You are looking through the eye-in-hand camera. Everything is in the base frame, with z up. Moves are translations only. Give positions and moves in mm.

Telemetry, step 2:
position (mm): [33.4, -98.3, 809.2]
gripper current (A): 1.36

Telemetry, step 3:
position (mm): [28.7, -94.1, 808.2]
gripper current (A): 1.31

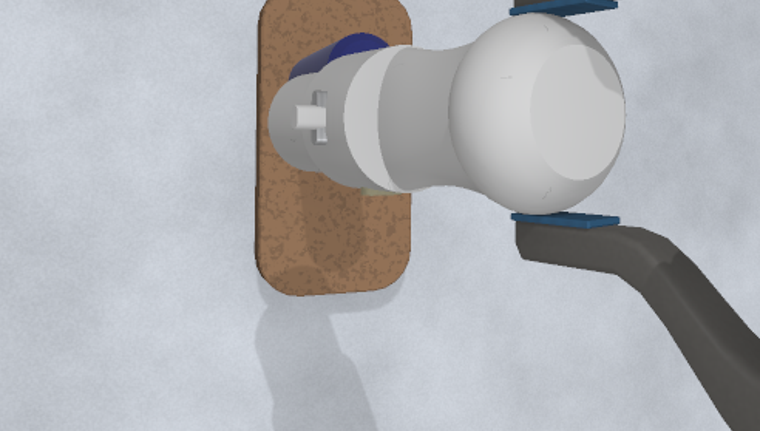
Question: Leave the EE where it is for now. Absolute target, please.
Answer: [28.7, -94.1, 808.2]
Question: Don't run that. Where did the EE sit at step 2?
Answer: [33.4, -98.3, 809.2]
